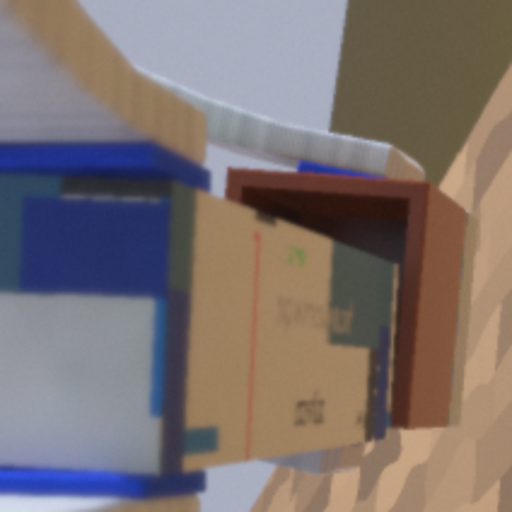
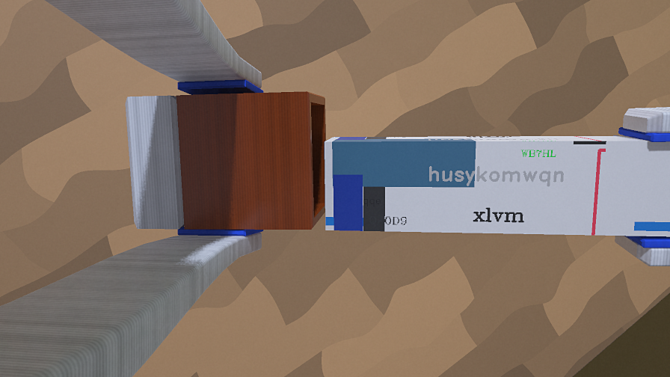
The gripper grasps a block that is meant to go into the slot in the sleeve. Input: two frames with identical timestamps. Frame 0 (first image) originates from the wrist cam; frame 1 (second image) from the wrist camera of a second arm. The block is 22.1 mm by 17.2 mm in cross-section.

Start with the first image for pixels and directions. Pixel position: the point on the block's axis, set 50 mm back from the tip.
(207, 337)
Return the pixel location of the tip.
(327, 348)
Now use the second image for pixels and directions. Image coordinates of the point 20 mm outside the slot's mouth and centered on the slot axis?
(398, 156)
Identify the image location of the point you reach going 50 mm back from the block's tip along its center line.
(526, 182)
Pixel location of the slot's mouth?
(319, 157)
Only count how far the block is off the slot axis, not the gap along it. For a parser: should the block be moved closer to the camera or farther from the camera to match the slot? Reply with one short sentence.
It should be moved closer to the camera.
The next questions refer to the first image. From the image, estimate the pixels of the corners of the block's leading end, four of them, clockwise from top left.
(267, 258), (398, 264), (389, 438), (258, 430)
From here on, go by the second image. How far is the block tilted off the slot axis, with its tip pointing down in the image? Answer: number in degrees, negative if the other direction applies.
-0.8
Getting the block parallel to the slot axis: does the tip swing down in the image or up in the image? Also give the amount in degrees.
Down, 0.8°
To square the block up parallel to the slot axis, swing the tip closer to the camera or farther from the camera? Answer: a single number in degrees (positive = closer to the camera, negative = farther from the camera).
-0.1
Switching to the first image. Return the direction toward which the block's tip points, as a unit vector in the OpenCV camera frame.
[0.14, -0.03, 0.99]
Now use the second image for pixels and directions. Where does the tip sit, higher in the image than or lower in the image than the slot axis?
Lower
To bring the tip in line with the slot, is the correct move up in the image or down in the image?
Up
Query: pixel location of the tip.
(329, 181)
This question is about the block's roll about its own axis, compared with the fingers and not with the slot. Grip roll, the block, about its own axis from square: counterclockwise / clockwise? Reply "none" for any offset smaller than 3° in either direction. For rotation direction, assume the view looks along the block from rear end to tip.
none
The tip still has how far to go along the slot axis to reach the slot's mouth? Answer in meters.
0.0020 m
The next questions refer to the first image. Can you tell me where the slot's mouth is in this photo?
(316, 297)
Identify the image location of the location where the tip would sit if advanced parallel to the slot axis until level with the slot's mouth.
(331, 349)
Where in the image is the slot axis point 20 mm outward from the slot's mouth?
(275, 285)
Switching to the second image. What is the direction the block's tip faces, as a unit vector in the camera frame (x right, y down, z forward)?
[-0.99, -0.01, 0.12]
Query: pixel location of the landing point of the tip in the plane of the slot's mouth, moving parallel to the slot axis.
(321, 181)
